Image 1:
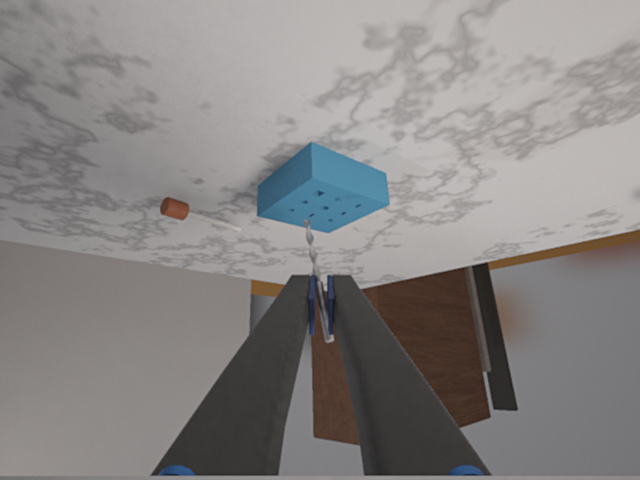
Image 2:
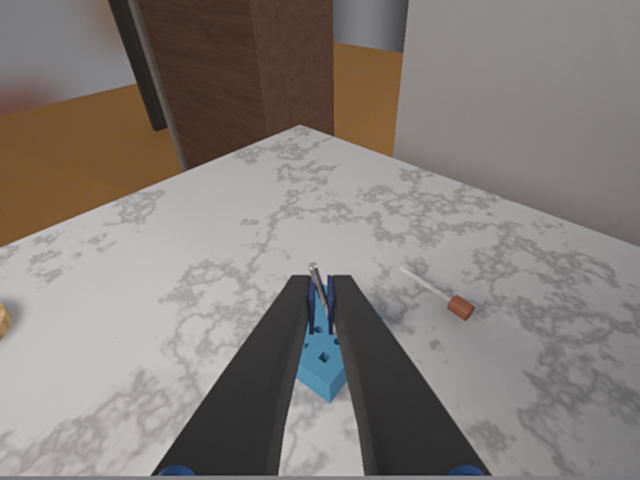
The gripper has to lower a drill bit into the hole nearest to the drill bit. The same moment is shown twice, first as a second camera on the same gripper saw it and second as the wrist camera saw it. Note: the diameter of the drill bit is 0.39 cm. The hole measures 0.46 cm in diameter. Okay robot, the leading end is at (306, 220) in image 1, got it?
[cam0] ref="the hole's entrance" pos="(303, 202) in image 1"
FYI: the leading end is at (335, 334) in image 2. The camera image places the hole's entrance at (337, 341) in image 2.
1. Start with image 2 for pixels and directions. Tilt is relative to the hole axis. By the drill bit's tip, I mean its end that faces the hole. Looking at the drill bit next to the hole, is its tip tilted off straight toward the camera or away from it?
Its tip is tilted off away from the camera.

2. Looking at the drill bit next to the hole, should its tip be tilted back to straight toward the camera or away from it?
Its tip should be tilted back toward the camera.

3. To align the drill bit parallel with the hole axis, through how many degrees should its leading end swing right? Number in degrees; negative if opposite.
-8

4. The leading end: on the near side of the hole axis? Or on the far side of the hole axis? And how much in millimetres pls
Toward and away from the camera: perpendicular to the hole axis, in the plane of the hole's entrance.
near side, 3.5 mm
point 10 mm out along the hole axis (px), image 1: (304, 219)
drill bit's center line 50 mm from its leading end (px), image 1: (324, 315)
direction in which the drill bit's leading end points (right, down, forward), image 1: [-0.18, -0.87, 0.46]
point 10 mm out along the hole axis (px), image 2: (337, 330)
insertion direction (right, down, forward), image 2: [0.03, 0.78, 0.63]
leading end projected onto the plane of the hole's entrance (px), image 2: (335, 346)
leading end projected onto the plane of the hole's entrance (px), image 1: (306, 199)
